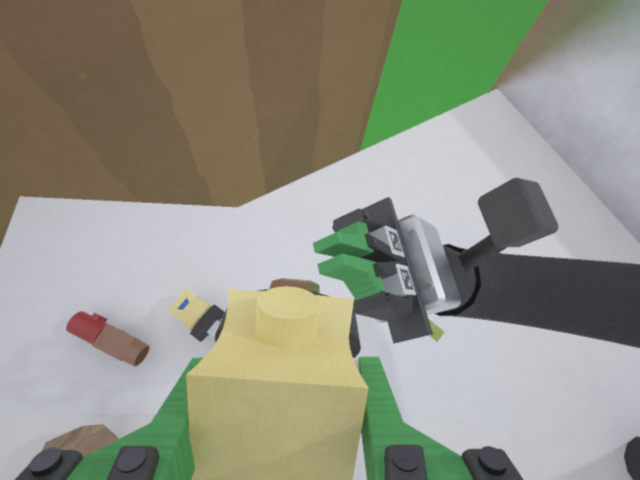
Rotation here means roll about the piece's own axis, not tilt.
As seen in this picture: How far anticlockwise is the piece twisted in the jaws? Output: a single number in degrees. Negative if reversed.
-5.5

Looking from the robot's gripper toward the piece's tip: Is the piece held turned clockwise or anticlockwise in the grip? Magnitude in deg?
5.5 degrees clockwise
